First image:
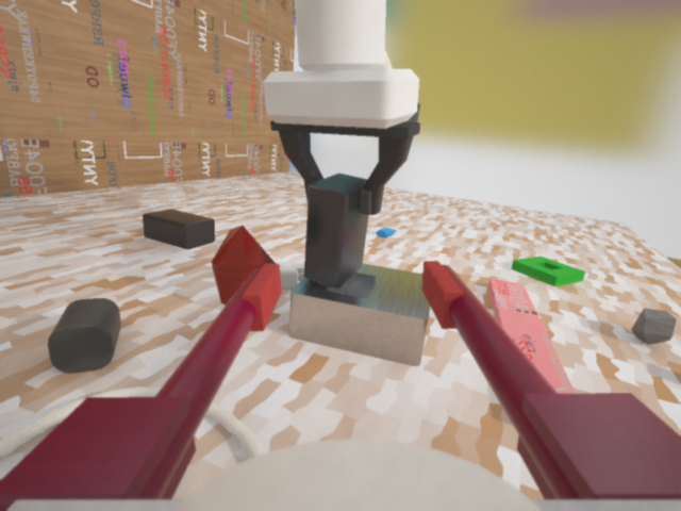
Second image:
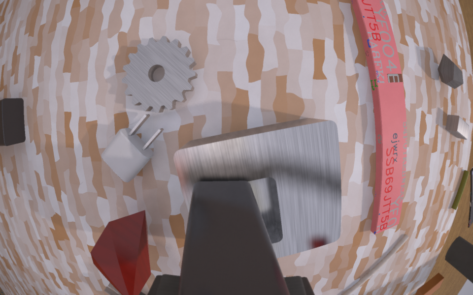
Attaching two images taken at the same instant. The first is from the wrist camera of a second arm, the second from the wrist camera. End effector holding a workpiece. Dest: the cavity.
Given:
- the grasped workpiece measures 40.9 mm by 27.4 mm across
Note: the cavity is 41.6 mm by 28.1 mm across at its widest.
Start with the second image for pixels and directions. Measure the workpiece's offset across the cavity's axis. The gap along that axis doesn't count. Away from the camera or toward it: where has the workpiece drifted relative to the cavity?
Toward it
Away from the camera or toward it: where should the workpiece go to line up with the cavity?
Away from it
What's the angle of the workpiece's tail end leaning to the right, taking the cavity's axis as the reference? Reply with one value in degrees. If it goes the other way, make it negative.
3
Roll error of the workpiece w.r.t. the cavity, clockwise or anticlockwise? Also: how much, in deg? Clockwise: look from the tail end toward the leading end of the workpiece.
clockwise, 12 degrees
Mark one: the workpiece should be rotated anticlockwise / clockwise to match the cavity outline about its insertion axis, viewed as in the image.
anticlockwise
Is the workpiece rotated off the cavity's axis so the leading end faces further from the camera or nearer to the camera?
nearer
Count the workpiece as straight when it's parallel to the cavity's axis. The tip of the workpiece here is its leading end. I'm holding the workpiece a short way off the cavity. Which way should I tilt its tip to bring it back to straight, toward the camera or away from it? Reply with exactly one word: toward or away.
away
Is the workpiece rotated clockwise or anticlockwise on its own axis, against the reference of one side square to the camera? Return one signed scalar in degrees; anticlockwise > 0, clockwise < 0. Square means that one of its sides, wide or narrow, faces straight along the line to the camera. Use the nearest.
-3
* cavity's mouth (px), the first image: (354, 283)
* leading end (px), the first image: (334, 271)
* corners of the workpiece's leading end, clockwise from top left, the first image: (303, 277), (331, 256), (362, 266), (336, 289)
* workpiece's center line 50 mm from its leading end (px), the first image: (340, 204)
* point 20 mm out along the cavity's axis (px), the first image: (357, 255)
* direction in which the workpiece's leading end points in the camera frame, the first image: [-0.09, 0.89, 0.45]
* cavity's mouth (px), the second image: (254, 216)
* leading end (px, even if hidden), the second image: (222, 215)
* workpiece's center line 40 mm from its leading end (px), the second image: (227, 278)
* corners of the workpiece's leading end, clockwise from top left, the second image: (194, 182), (249, 181), (245, 242), (199, 243)
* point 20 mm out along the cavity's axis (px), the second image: (259, 237)
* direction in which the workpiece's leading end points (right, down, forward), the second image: [-0.09, -0.31, 0.95]
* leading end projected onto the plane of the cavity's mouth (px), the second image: (222, 212)
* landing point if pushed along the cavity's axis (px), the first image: (333, 276)
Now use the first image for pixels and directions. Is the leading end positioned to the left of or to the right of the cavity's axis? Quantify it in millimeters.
left, 14.6 mm
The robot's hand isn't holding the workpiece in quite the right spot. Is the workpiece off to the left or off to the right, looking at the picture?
It's off to the left.
